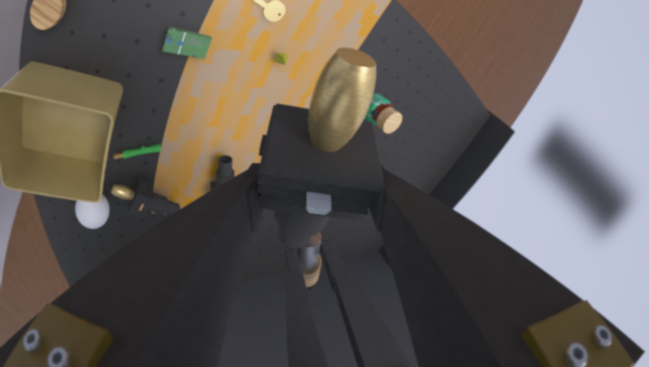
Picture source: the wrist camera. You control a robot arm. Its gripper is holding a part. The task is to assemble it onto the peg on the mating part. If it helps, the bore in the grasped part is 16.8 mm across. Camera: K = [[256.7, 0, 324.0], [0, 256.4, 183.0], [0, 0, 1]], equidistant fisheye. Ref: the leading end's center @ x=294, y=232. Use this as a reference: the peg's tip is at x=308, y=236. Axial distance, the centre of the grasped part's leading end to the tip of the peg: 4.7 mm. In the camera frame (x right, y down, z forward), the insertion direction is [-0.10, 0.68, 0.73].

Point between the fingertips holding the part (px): x=316, y=177
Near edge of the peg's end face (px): x=308, y=247
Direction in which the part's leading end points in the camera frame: [-0.24, 0.58, 0.78]
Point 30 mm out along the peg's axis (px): x=311, y=206
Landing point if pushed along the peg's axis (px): x=294, y=236
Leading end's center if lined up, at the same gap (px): x=308, y=232
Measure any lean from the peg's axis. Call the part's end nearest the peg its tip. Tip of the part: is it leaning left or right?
Left.
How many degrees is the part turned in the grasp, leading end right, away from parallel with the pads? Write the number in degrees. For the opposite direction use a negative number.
-12.5
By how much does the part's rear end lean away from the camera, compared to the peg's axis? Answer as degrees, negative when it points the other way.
-6.7
